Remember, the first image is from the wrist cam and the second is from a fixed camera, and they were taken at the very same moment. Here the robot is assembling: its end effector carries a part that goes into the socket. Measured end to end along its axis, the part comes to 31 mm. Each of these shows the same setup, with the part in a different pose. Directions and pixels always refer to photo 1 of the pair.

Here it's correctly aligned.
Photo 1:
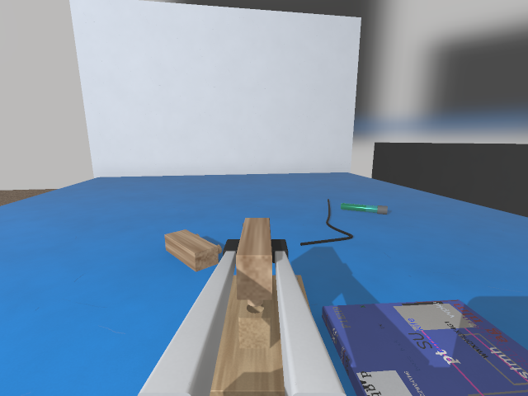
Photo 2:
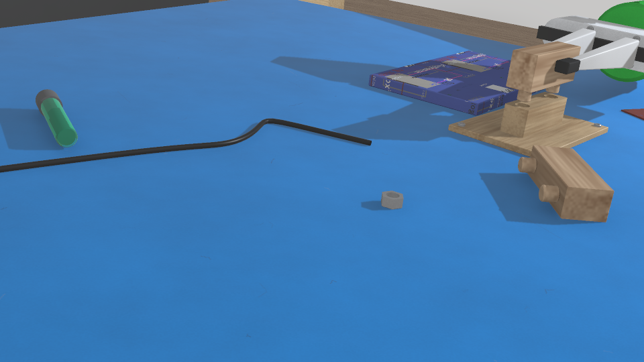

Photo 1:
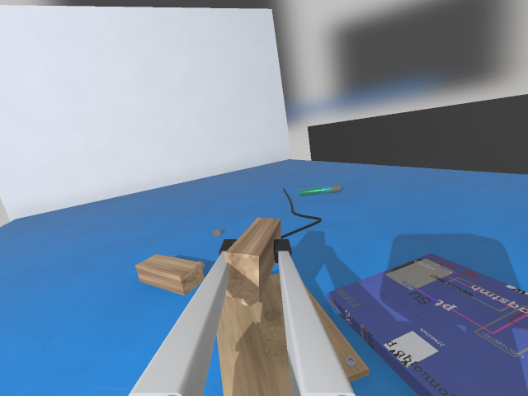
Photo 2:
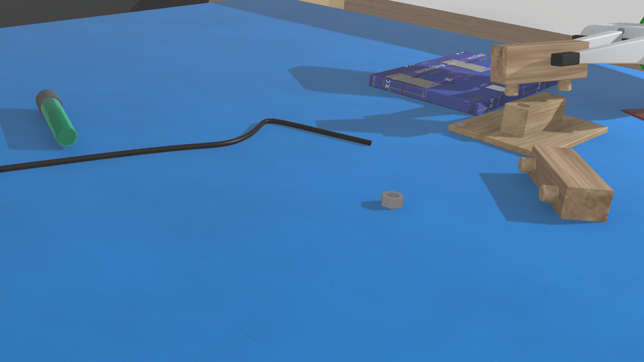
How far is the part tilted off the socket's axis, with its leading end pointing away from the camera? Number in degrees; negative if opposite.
-1
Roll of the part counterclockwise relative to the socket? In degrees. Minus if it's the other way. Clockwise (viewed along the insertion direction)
-28
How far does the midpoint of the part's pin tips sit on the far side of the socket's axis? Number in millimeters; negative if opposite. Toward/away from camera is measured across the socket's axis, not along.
3
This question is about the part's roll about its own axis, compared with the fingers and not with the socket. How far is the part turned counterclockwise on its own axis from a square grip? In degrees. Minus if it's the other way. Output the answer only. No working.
-13
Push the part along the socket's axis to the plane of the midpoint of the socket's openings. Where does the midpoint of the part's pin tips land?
(259, 291)
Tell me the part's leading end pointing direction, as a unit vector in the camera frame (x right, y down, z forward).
[0.00, 0.98, 0.21]
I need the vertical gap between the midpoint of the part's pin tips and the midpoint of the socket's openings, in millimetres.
6

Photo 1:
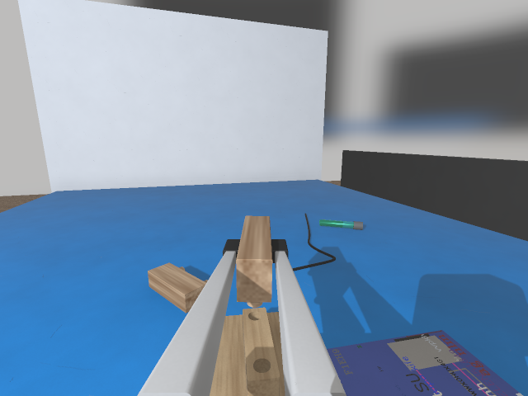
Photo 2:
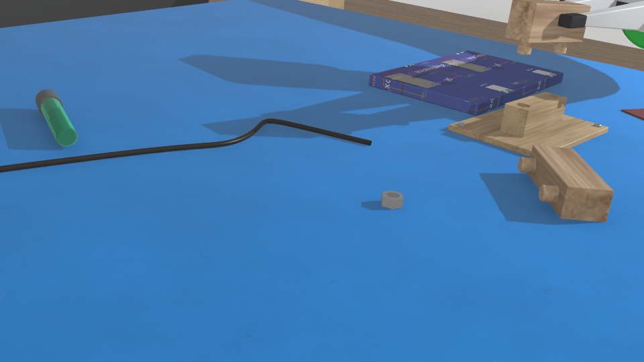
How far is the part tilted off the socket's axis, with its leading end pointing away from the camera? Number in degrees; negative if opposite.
3
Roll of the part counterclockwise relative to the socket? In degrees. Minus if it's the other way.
-7
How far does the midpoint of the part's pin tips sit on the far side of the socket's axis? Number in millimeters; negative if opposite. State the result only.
8
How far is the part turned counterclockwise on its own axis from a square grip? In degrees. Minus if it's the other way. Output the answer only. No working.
0
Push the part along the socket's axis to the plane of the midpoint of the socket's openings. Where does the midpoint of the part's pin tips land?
(256, 327)
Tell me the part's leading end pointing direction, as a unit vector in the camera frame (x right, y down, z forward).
[-0.01, 0.96, 0.26]
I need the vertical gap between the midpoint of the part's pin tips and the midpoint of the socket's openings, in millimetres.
31

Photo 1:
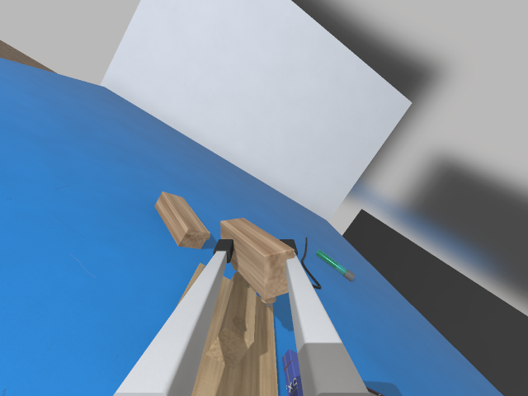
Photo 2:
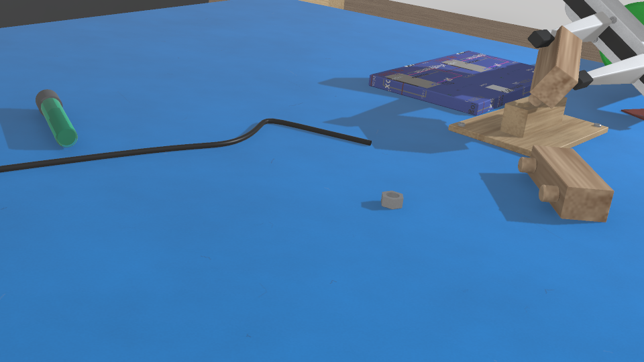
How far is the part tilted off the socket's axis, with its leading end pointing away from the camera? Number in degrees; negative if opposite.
10
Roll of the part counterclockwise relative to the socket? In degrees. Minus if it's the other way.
28
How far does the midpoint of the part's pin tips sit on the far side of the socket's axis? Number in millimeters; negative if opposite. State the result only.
6
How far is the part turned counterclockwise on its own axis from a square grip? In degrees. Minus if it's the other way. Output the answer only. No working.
28
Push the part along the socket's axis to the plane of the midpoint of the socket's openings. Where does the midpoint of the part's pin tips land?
(244, 294)
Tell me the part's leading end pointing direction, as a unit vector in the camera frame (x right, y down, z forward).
[0.00, 0.98, 0.21]
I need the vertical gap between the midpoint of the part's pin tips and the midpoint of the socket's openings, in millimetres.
9

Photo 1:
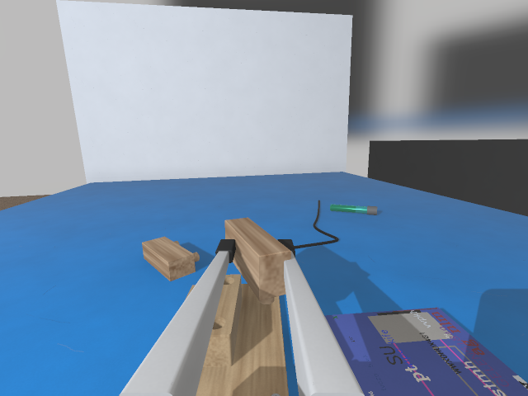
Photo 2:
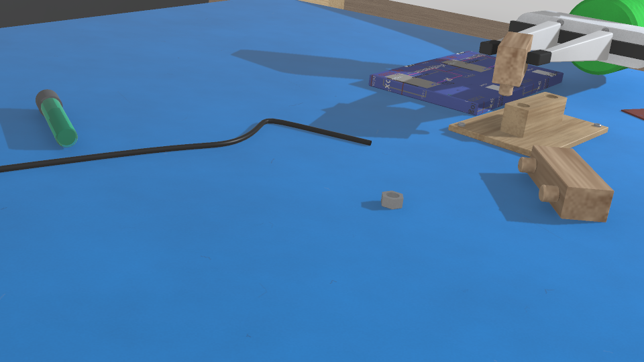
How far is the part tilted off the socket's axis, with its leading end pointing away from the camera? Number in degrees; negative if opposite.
0
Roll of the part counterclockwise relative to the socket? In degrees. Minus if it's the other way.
23
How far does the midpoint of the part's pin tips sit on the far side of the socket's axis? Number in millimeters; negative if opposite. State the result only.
6
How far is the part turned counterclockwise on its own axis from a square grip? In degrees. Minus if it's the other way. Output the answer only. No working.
23
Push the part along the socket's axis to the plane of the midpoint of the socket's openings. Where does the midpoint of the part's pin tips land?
(253, 290)
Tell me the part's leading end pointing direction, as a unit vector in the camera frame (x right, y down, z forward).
[0.00, 0.98, 0.21]
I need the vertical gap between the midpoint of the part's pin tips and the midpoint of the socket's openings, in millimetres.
5
